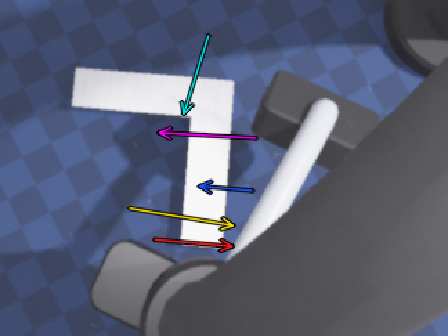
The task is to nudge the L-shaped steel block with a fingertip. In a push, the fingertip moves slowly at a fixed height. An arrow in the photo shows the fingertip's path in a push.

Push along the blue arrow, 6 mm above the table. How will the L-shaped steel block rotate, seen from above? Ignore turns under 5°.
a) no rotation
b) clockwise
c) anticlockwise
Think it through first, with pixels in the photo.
The push goes from [252, 190] to [199, 186].
In the photo, it goes mostly left.
The center of mass is at [176, 133].
The push's line passes below the center of mass.
Pushing left, below the center of mass, turns it clockwise.
Answer: b
